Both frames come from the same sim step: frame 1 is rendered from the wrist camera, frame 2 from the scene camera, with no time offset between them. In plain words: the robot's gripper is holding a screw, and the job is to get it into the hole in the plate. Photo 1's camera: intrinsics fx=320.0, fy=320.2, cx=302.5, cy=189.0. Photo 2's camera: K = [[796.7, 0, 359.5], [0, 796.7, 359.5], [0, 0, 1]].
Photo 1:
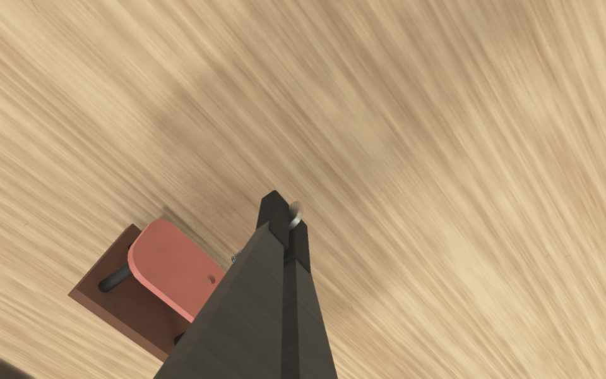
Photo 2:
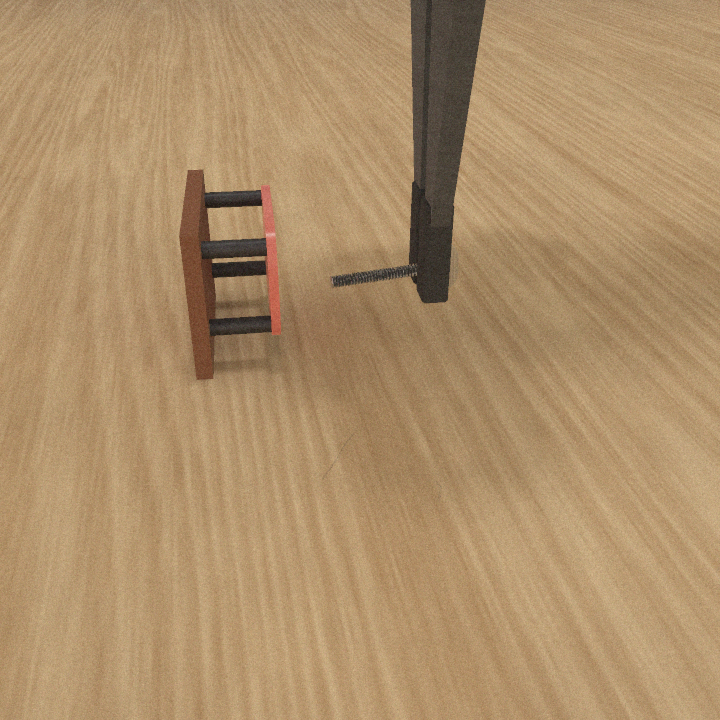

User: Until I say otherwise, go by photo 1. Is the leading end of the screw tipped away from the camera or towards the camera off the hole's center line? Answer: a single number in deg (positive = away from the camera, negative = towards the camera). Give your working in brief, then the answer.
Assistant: Leading end at (233, 260)
30 mm back along its center line: (282, 222)
If it were straight, that would be at (287, 225)
The difference has a component of 2.0 px towards the camera
At about 0.8 px/mm, that's 2.0 / 0.8 = 2.5 mm
Its tail end leans asin(2.5 / 30) = 5° that way, so its leading end points away from the camera
Final answer: 5

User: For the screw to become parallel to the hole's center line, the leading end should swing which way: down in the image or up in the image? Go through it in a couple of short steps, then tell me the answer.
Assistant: Leading end at (233, 260)
30 mm back along its center line: (282, 222)
If it were straight, that would be at (287, 225)
The difference has a component of 5.0 px up in the image
At about 2.39 px/mm, that's 5.0 / 2.39 = 2.1 mm
Its tail end leans asin(2.1 / 30) = 4° that way, so its leading end points down in the image
Final answer: up

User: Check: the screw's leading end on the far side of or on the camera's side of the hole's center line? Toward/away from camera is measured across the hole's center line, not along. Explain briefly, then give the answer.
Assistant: Photo 1: leading end at (233, 260), hole at (211, 278)
Photo 2: leading end at (330, 282), hole at (277, 294)
Let g be the gap along the axis, d the offset away from photo 1's camera, and s the offset downward in photo 1
s ≈ -1.2 mm
In photo 1 it looks 11.8 mm out along the axis: 0.82 g + 0.57 d = 11.8
In photo 2 it looks -2.9 mm across the axis (down is positive): 1.0 d + 0.02 s = -2.9
Solving: g = 16.4 mm, d = -2.9 mm
Final answer: camera's side
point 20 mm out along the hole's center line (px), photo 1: (244, 257)
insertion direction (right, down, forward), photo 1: [-0.80, 0.55, 0.23]
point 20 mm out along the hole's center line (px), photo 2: (343, 290)
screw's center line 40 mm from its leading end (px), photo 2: (455, 264)
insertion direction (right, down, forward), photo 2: [-0.99, 0.07, -0.12]
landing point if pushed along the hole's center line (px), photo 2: (277, 285)
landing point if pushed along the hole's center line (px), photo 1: (206, 278)
